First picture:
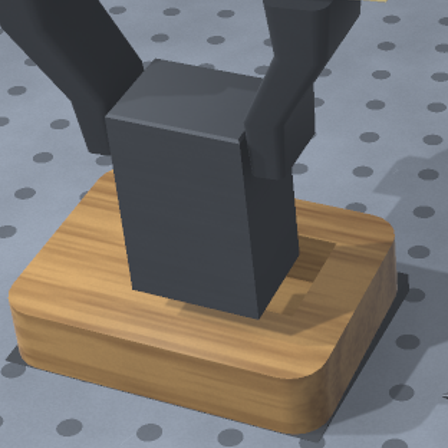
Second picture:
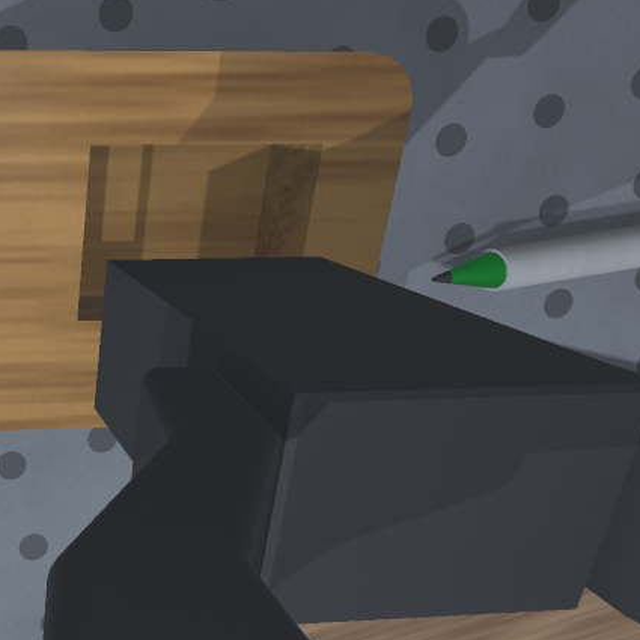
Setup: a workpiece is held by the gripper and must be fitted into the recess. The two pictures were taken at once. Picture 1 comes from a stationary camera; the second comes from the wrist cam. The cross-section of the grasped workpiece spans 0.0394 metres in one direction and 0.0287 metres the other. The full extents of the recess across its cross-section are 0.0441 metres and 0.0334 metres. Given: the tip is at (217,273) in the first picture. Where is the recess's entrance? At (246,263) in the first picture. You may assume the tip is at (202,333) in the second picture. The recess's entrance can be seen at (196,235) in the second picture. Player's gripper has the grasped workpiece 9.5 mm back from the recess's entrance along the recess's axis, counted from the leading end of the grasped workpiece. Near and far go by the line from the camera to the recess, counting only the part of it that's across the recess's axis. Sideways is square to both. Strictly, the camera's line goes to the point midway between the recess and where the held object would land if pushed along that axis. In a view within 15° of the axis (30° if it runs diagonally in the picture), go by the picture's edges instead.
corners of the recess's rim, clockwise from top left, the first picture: (204,214), (336,243), (292,316), (154,283)
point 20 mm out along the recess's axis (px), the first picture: (240,210)

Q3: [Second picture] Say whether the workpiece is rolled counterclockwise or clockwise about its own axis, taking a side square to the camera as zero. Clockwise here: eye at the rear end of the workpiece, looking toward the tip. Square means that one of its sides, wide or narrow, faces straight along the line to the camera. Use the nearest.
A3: counterclockwise
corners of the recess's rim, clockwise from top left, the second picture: (90,145), (323,143), (292,316), (77,321)
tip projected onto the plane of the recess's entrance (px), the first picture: (220,299)
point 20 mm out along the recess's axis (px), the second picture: (247,257)
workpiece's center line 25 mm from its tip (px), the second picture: (272,383)
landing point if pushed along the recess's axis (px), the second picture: (181,318)

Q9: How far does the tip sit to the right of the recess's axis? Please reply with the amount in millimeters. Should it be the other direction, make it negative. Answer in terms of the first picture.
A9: -9

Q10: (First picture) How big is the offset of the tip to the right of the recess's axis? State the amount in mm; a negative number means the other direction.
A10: -9
